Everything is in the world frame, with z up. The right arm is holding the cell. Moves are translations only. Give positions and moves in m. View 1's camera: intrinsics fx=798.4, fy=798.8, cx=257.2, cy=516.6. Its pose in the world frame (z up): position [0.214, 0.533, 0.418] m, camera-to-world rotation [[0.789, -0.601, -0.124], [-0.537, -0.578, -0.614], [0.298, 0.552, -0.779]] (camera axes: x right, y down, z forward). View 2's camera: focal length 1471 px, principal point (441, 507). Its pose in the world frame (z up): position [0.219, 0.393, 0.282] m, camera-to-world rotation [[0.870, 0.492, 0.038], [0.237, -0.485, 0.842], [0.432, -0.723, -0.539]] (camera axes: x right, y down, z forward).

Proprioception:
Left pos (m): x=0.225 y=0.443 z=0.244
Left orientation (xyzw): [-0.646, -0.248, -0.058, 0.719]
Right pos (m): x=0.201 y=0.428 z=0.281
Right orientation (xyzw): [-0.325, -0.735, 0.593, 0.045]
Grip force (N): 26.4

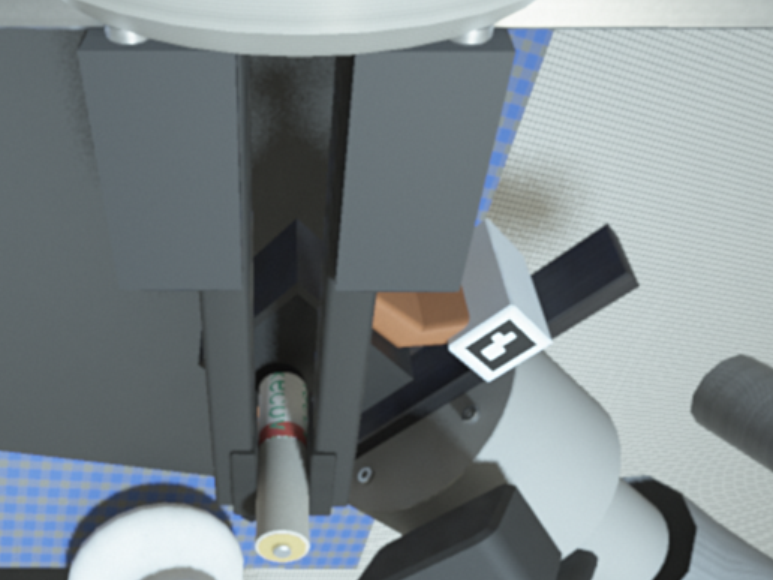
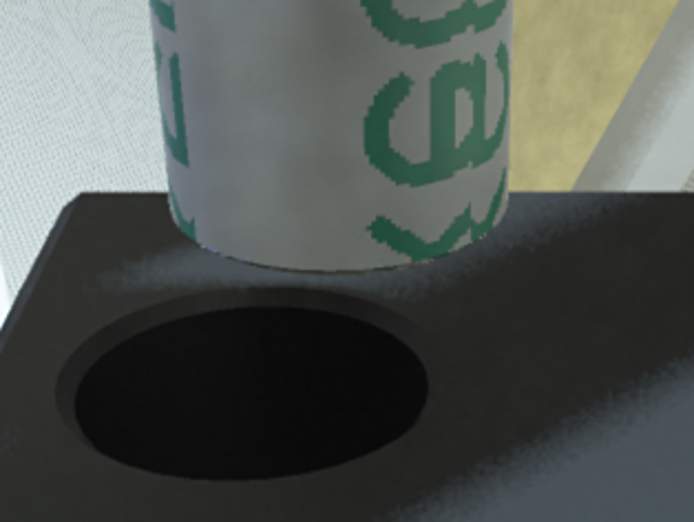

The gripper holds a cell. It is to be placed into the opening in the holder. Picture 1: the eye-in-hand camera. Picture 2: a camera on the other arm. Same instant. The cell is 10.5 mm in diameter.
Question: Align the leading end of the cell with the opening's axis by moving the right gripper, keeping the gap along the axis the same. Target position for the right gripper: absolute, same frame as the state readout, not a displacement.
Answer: x=0.199 y=0.426 z=0.280
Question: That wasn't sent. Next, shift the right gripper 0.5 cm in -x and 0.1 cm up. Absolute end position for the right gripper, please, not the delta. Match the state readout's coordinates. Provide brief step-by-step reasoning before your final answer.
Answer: Now at x=0.201 y=0.428 z=0.281
Move by x=-0.005 y=0.000 z=0.001
x: 0.201 - 0.005 = 0.196
y: 0.428 + 0.000 = 0.428
z: 0.281 + 0.001 = 0.282
Answer: x=0.196 y=0.428 z=0.282
